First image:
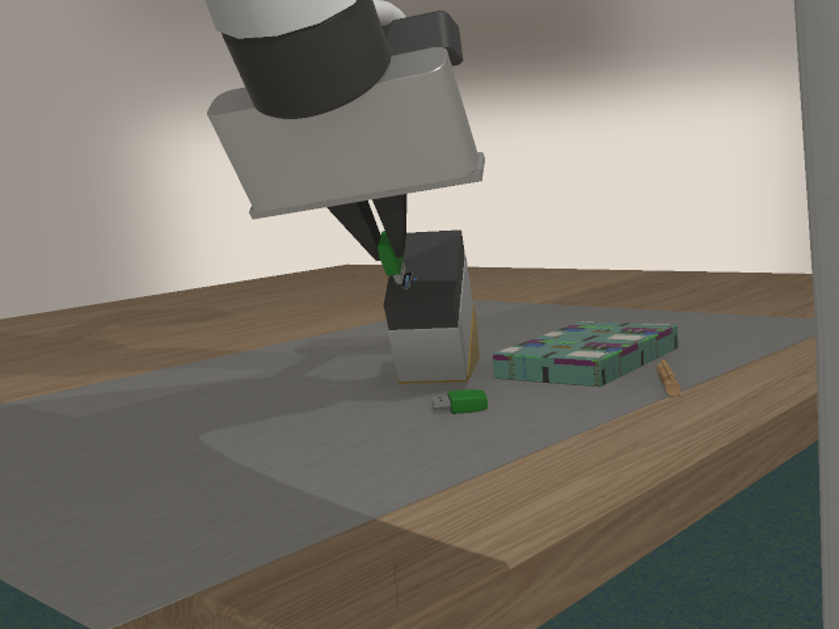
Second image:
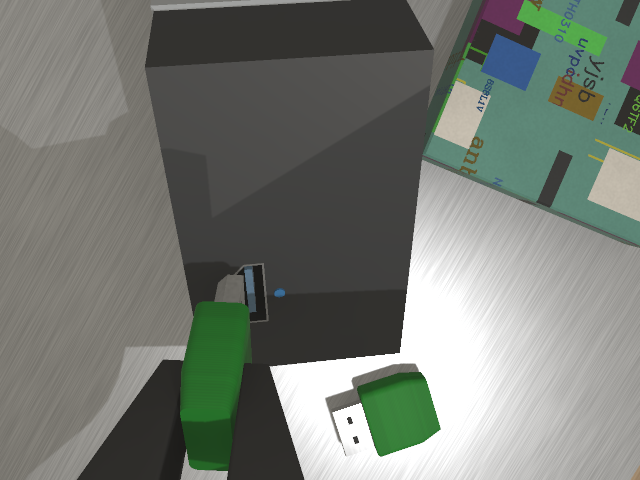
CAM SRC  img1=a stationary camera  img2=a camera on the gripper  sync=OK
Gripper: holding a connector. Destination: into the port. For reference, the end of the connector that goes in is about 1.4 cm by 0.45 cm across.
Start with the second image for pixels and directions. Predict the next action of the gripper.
Tilt the connector's rear end 8.5° right, pivoting on its tip. Roll it 2.4° counterclockwise, as seen from its rear end. Shift the connector 3.3 mm right and 0.8 mm farther from the camera. Then slide it straight in.
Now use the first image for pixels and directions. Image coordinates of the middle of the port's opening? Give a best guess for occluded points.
(406, 280)
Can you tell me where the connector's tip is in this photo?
(400, 276)
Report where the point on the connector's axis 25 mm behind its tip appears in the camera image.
(387, 243)
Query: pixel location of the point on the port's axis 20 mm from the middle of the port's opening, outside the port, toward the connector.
(401, 253)
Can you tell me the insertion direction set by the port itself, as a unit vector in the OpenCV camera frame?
[0.14, 0.74, 0.66]
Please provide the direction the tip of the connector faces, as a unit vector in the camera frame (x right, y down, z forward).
[0.28, 0.73, 0.62]
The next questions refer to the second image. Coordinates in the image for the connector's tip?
(232, 301)
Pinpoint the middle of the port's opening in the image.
(250, 294)
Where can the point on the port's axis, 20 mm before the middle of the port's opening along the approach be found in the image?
(256, 383)
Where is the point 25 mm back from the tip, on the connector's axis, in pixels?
(212, 421)
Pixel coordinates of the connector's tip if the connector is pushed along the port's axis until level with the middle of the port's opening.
(232, 292)
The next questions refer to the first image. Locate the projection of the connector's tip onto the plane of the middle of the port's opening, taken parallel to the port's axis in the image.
(401, 279)
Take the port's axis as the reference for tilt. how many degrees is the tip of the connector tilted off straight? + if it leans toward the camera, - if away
+2.1°
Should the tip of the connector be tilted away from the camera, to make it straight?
Yes
